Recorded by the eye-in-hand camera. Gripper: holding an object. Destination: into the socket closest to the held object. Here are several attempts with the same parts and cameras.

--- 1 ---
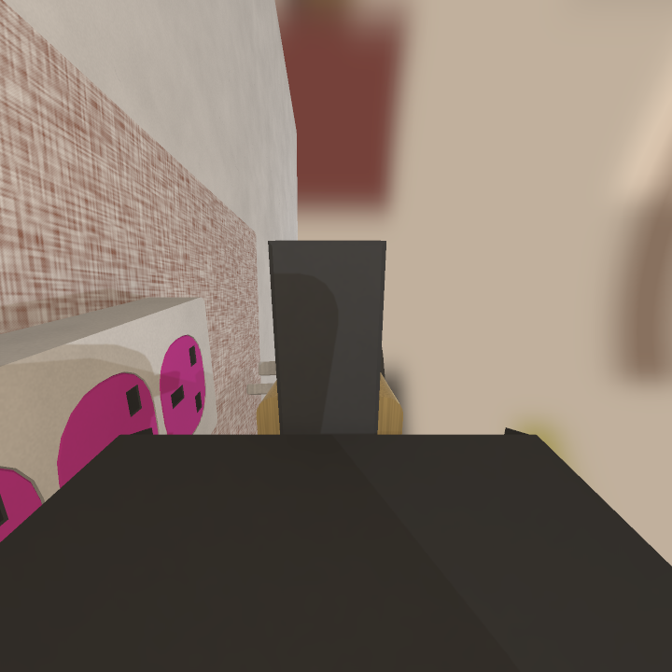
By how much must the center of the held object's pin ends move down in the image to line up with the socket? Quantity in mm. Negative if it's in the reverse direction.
-1
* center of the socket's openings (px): [186, 388]
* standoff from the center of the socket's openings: 25 mm

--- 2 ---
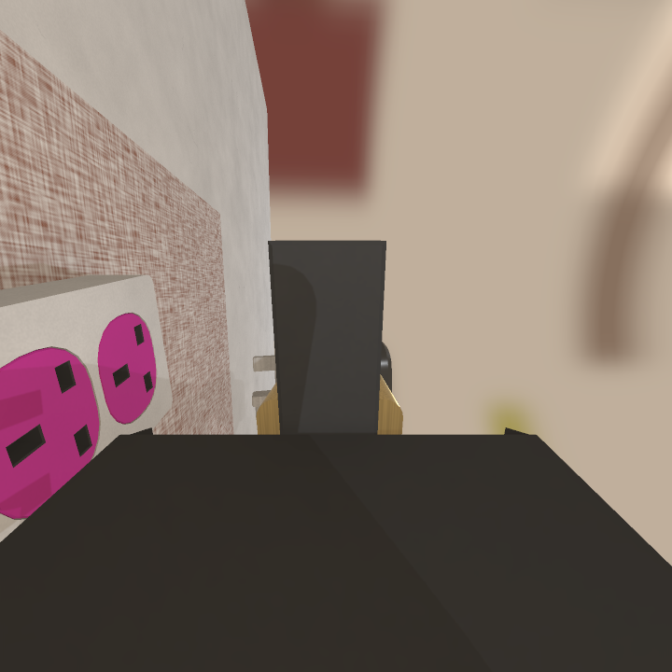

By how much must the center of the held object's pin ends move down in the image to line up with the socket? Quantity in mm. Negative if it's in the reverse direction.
-13
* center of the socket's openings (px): [132, 367]
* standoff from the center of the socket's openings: 48 mm

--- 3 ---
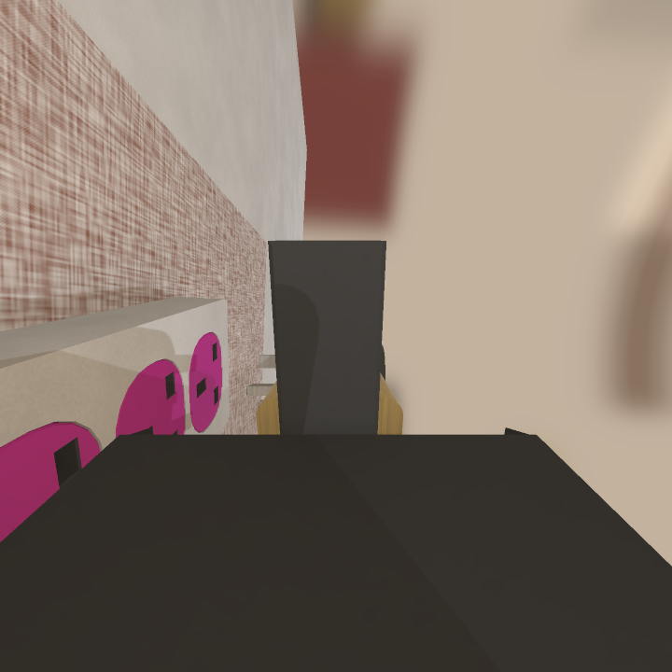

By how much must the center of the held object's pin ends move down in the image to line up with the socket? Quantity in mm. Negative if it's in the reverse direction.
-2
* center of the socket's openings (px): [208, 381]
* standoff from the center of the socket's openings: 21 mm

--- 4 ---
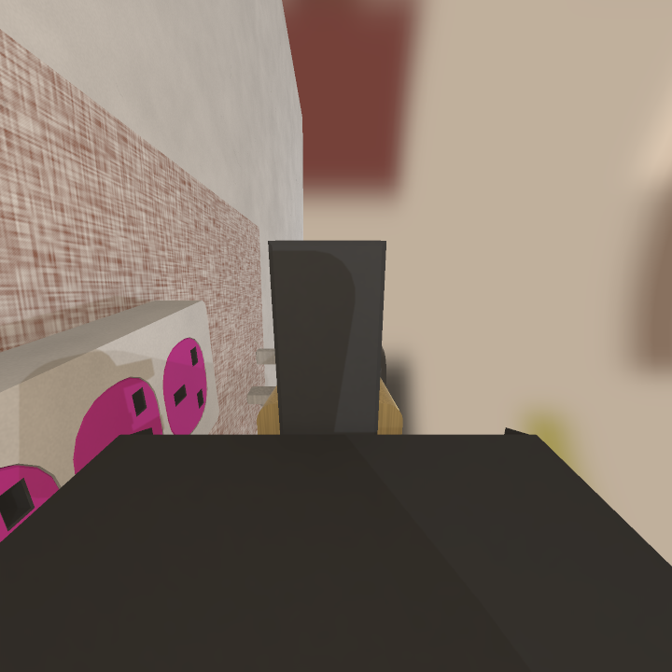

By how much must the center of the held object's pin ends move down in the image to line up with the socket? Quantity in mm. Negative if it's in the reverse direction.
0
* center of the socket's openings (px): [188, 386]
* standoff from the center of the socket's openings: 29 mm

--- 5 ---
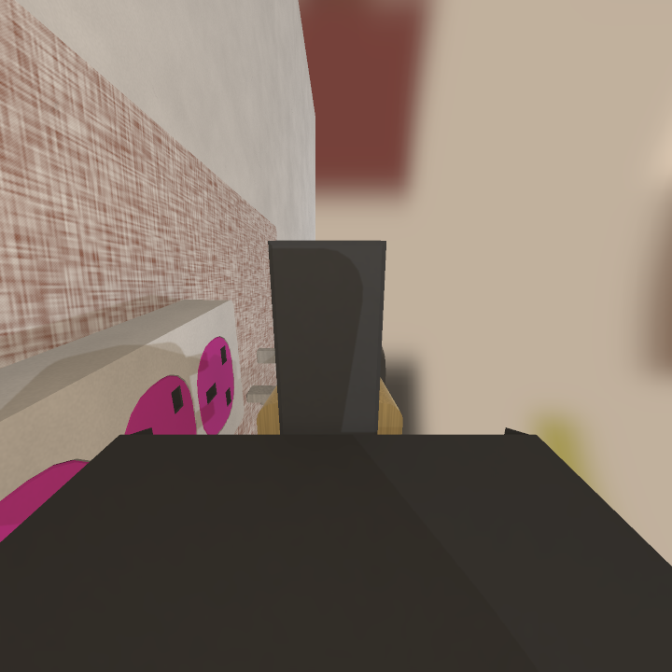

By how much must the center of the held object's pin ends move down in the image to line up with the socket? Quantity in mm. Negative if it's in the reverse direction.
0
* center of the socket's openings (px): [218, 385]
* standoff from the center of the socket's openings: 16 mm

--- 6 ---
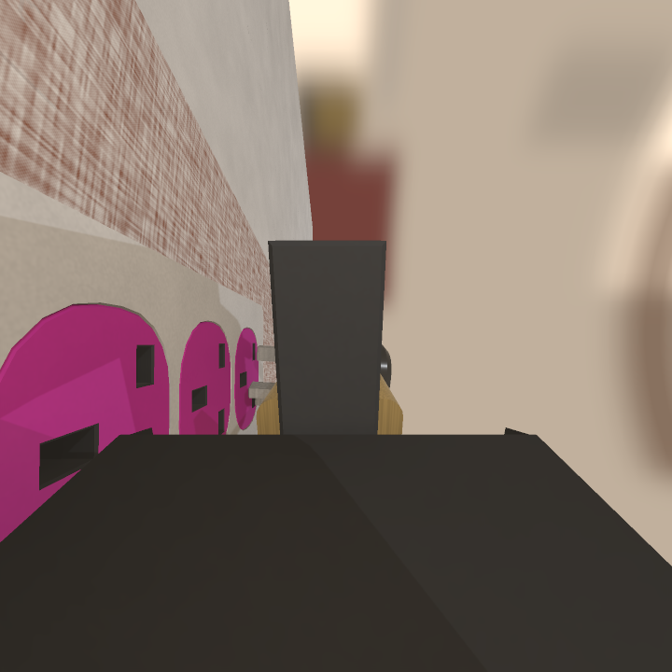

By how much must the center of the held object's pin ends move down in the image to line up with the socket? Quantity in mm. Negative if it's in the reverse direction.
-2
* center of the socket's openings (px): [248, 377]
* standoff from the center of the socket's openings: 2 mm

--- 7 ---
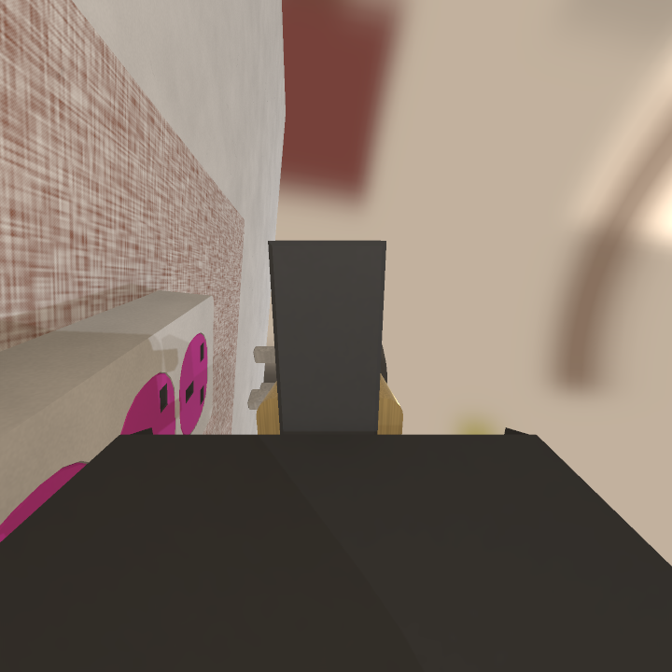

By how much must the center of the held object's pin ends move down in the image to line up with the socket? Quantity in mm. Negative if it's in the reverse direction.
0
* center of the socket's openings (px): [195, 383]
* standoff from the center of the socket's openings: 25 mm
